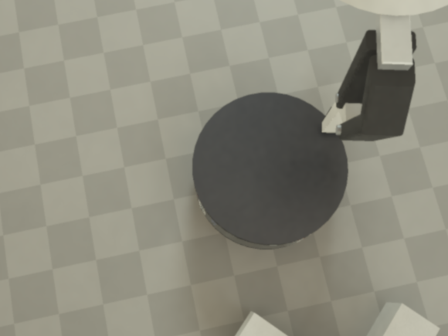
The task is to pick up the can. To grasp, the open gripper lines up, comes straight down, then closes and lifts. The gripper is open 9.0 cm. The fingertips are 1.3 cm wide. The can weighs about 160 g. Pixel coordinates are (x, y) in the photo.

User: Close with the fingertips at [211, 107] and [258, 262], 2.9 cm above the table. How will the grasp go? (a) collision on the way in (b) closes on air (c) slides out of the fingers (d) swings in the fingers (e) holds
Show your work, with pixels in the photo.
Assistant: Way in: clear.
The fingers overlap it by 0.6 cm from their tips.
Width at the pads: 7.8 cm
Once gripped, the pads press on it about 25° from head-on.
Weight: about 160 g
Center of mass: [267, 172], 2.0 cm horizontally from the middle of where it's gripped
The pads can hold that.
Answer: e
